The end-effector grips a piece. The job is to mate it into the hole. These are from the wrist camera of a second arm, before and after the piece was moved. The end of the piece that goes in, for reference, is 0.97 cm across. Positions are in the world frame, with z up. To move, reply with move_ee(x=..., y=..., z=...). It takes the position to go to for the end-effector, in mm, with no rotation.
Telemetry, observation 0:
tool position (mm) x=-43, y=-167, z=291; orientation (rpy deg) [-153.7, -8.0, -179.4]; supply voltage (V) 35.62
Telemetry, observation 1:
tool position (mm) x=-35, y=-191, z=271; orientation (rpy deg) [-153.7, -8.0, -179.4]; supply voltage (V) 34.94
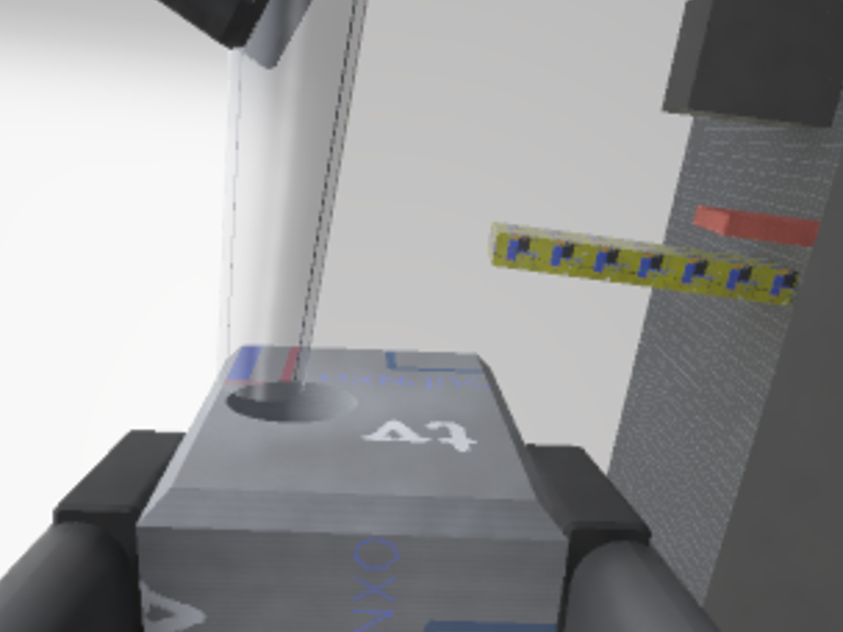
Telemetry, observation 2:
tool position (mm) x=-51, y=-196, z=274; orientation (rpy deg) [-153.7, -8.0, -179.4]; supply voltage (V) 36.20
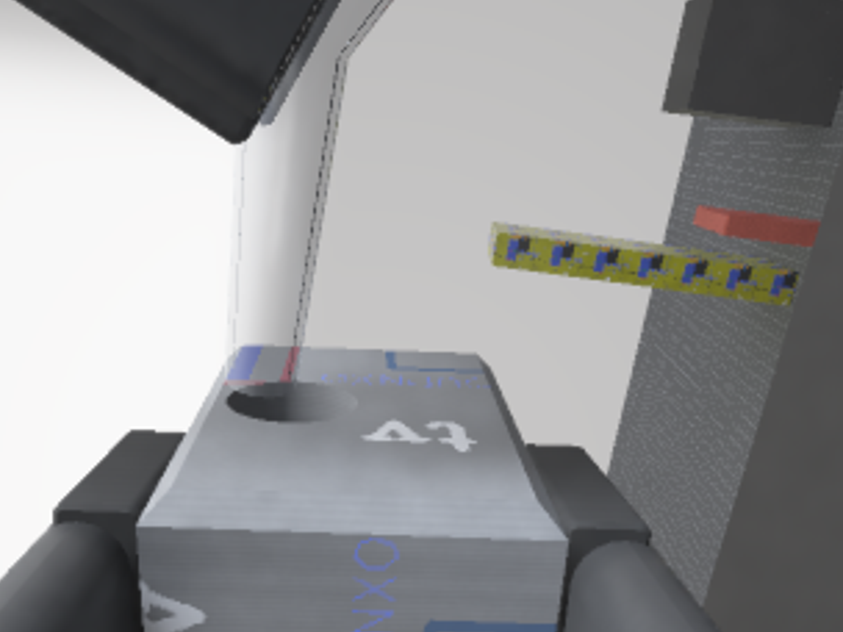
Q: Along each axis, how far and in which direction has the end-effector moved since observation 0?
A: x=-8, y=-29, z=-17
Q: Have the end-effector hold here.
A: move_ee(x=-51, y=-196, z=274)
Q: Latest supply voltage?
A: 36.20 V
